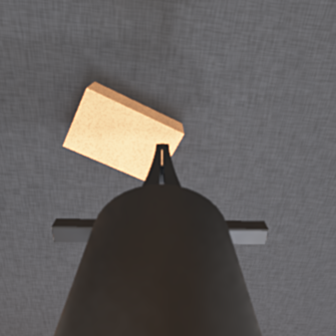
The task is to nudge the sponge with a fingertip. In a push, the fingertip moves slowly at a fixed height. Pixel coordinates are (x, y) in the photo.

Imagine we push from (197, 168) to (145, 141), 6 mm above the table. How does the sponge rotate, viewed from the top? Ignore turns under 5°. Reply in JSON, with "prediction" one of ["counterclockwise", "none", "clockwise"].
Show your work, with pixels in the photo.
In the photo, it goes mostly left.
The center of mass is at (125, 134).
The push's line passes through the center of mass.
Pushing left, through the center of mass, slides it with almost no turn.
Answer: {"prediction": "none"}
